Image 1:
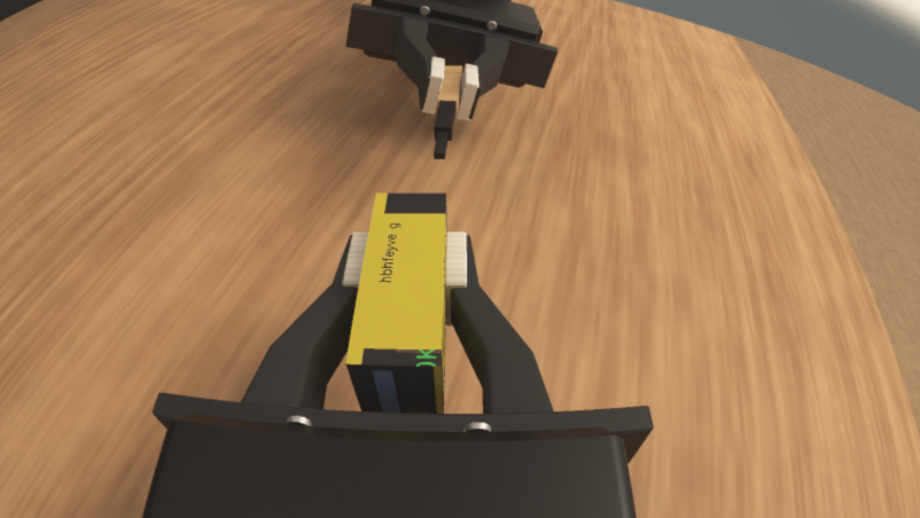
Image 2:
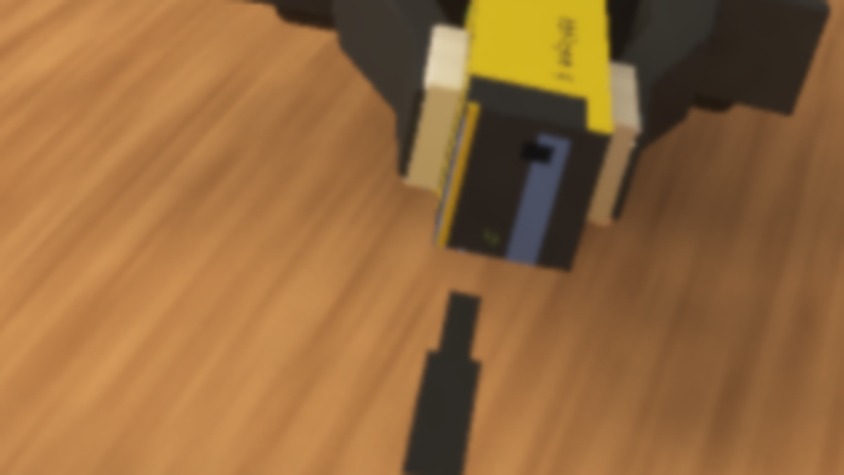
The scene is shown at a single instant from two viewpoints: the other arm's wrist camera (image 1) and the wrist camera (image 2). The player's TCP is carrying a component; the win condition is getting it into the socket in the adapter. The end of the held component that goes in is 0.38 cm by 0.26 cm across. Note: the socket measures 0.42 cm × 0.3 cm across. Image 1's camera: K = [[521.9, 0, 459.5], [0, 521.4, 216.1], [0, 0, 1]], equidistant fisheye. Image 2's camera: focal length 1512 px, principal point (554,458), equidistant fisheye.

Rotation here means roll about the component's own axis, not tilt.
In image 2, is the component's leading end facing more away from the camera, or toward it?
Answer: Away
